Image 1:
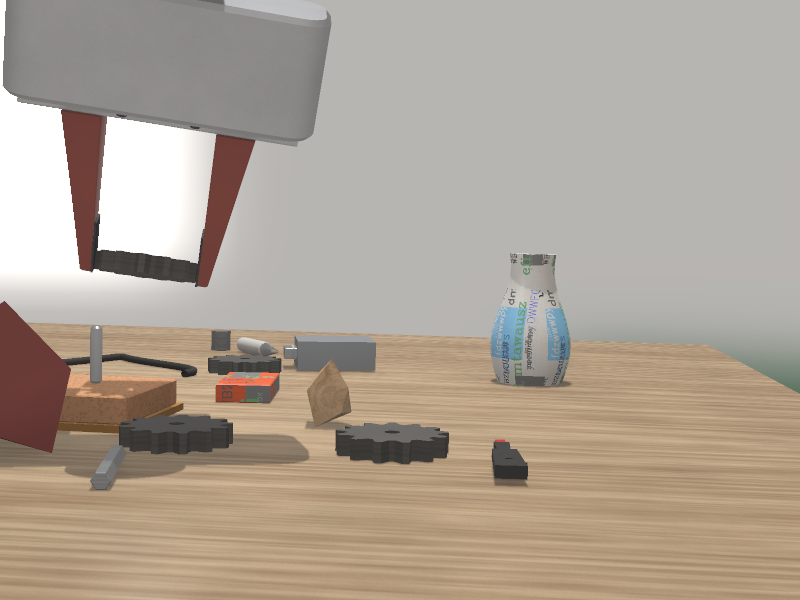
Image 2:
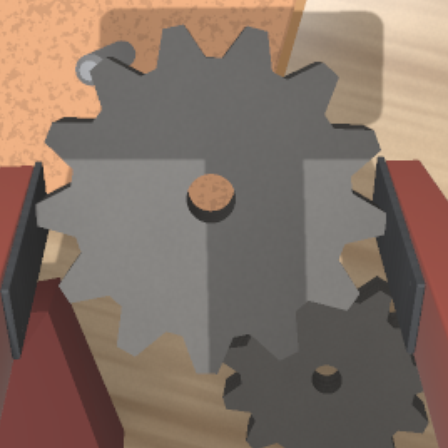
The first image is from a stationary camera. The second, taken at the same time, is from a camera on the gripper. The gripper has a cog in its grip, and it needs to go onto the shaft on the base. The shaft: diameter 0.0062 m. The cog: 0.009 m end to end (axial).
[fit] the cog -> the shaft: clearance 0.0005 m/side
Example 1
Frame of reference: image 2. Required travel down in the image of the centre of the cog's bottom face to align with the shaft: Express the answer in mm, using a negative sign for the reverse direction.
-14.8
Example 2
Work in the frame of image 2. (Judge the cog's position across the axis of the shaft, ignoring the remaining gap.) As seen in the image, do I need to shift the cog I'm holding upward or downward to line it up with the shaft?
upward
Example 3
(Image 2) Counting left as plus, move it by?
26.7 mm
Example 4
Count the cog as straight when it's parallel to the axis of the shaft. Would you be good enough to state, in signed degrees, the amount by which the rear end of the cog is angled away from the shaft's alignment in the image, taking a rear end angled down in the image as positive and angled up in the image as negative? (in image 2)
-6°
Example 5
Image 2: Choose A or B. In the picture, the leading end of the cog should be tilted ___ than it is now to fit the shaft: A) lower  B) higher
B
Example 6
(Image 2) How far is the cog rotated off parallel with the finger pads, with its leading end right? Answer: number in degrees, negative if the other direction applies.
0
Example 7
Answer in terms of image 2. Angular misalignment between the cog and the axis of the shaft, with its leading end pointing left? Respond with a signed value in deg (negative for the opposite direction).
6
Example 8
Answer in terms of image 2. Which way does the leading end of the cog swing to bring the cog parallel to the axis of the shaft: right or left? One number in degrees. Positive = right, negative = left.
6
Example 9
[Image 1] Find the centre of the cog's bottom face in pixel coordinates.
(145, 275)
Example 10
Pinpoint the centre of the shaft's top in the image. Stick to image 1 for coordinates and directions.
(96, 325)
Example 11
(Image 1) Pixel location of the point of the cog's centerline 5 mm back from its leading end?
(147, 266)
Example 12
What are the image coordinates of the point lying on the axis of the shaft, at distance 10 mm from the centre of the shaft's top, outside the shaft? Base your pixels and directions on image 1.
(96, 306)
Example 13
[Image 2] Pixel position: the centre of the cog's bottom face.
(211, 188)
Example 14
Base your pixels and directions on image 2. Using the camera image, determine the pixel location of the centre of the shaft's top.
(89, 70)
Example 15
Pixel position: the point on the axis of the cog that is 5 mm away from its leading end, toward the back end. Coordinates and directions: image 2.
(211, 193)
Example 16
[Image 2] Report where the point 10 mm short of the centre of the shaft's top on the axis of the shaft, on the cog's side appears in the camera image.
(75, 77)
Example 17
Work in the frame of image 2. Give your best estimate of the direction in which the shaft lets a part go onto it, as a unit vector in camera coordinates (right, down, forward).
[0.12, -0.12, 0.99]
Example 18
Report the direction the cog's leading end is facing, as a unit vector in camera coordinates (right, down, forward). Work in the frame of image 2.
[0.01, -0.01, 1.00]
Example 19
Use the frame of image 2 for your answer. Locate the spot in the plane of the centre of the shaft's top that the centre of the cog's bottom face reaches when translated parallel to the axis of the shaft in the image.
(227, 149)
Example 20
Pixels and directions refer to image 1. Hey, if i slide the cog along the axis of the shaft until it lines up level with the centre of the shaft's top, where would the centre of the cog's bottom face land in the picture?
(145, 328)
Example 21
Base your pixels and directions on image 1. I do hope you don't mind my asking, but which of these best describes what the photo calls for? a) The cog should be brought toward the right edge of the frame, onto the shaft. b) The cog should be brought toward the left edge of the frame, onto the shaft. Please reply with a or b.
b
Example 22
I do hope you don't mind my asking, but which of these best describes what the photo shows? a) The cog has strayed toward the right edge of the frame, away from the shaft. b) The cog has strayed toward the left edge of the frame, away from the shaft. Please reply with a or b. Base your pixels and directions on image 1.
a
